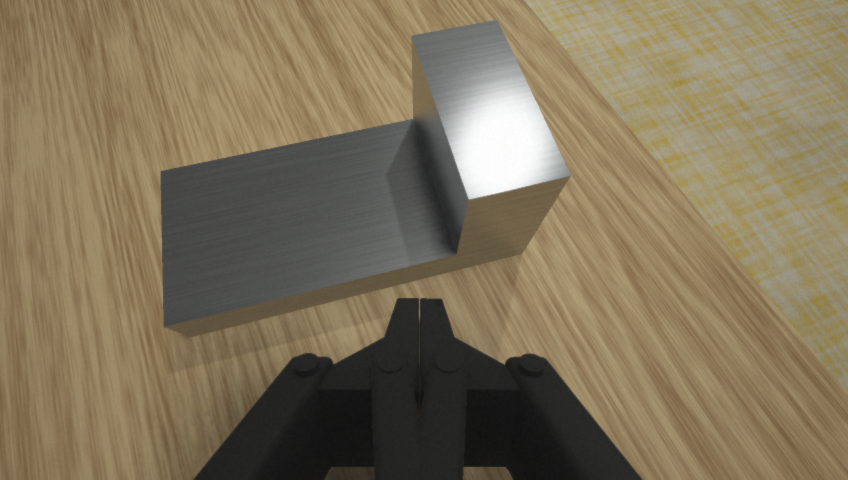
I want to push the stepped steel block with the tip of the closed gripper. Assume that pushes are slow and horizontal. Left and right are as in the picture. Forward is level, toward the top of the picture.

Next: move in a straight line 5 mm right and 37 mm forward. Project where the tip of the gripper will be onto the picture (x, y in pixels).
(436, 200)

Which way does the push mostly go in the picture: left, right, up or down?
up

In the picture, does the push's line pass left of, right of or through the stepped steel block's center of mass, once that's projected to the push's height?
Right of it

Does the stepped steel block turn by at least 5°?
Yes

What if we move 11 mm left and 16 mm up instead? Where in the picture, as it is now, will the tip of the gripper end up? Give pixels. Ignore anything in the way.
(367, 319)

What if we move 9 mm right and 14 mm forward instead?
(456, 279)

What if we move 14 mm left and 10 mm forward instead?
(365, 295)
